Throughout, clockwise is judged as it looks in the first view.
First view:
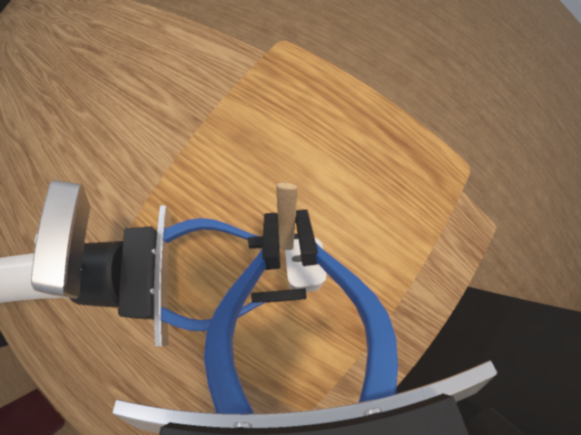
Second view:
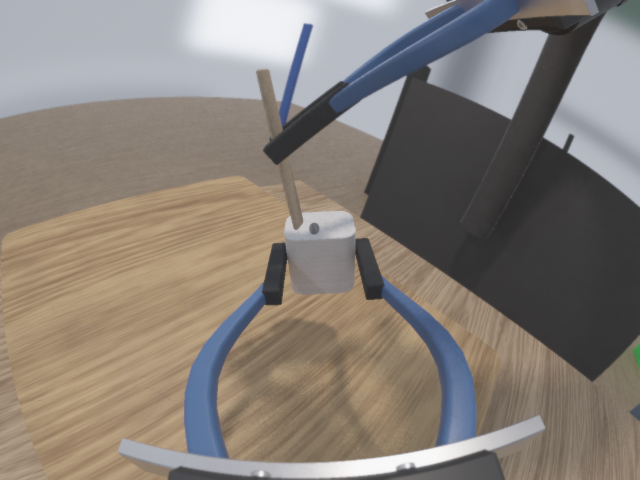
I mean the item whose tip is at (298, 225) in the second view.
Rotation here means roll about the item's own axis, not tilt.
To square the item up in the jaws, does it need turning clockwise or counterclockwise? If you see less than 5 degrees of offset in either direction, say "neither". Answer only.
counterclockwise
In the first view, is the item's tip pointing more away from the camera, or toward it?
away
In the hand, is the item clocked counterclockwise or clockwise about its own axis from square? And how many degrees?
clockwise, 13.9 degrees
